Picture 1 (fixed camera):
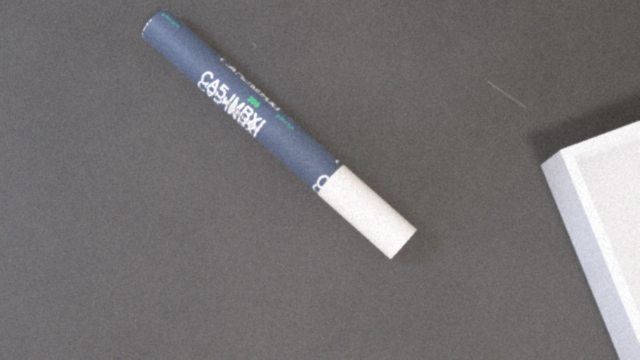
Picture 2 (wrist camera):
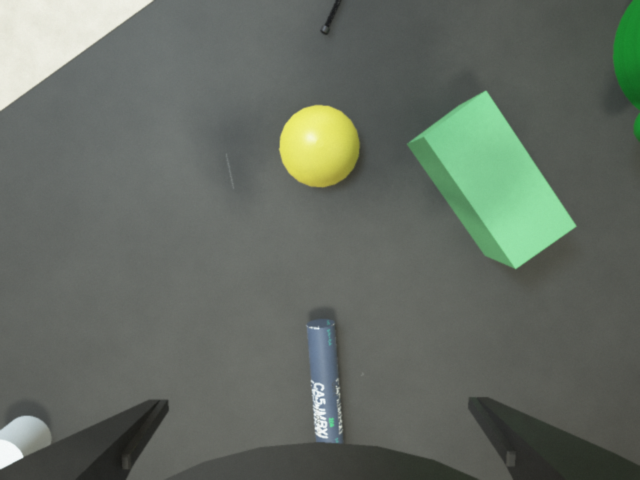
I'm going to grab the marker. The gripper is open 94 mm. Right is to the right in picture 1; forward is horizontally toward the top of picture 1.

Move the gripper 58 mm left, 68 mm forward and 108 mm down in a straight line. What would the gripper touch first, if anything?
The block
